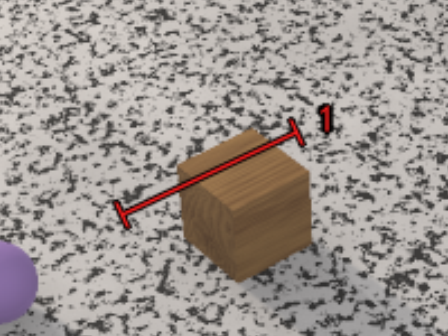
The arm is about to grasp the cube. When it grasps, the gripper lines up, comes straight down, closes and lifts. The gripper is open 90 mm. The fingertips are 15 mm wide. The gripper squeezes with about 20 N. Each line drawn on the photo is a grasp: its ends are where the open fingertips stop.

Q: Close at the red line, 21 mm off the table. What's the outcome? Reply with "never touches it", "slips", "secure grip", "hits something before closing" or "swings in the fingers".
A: secure grip
